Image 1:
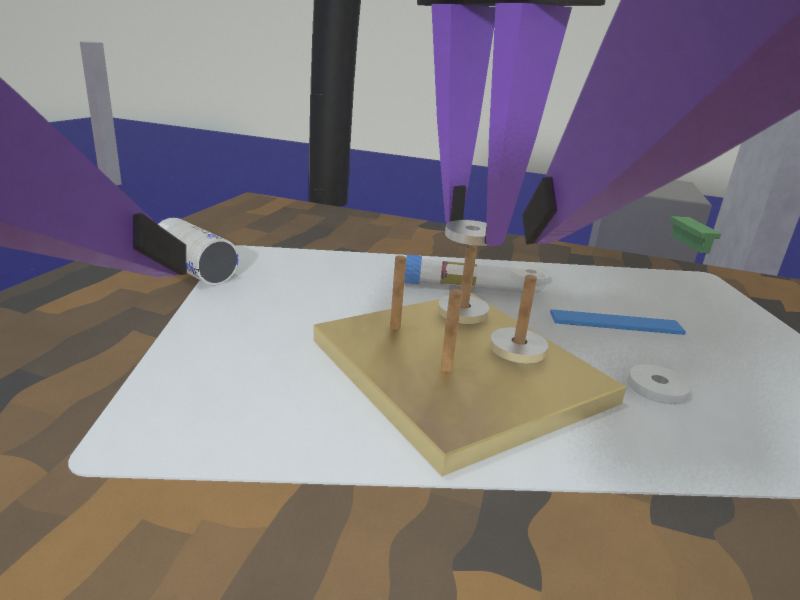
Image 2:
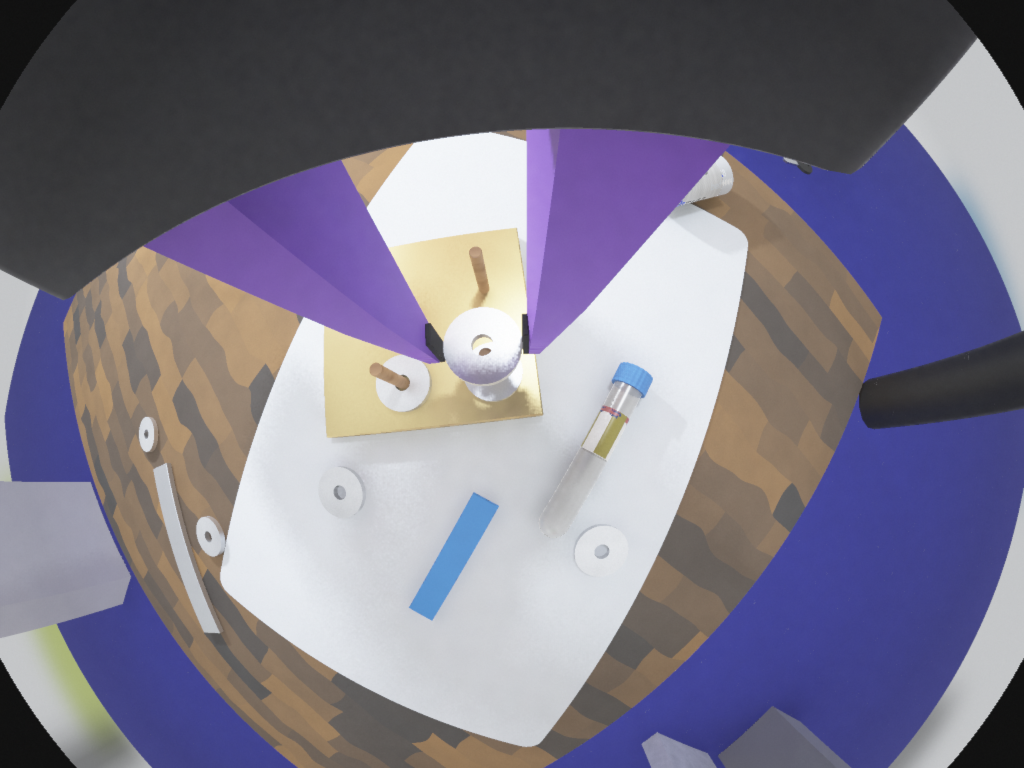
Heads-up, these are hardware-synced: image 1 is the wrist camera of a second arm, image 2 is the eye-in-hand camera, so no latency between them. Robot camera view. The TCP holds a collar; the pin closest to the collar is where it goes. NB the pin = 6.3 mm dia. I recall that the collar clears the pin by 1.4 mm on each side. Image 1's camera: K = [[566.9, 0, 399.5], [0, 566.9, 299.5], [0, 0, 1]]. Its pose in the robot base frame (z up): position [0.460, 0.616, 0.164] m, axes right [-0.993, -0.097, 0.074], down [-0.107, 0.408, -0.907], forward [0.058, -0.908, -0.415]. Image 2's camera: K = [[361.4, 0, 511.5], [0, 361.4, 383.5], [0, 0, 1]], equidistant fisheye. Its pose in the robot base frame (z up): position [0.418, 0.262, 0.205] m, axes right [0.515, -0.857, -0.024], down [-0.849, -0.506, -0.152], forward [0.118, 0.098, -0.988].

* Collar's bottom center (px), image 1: [471, 236]
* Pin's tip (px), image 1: [471, 246]
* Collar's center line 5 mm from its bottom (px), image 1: [472, 228]
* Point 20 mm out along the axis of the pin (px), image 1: [476, 213]
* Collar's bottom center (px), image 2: [483, 348]
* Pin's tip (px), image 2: [485, 354]
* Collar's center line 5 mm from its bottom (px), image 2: [482, 345]
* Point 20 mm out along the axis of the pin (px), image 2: [480, 341]
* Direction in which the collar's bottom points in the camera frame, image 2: [0.02, 0.15, 0.99]
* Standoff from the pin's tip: 6 mm
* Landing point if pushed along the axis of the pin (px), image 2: [485, 351]
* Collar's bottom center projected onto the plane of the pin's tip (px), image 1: [470, 246]
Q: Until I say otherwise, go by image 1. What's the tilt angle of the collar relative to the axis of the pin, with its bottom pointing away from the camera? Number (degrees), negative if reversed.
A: 0
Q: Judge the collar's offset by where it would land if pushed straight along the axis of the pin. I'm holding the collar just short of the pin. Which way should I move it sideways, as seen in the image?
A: Right.
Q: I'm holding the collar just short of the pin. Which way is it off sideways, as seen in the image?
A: Left.
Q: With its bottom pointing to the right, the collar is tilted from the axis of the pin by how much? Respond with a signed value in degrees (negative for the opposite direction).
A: 0
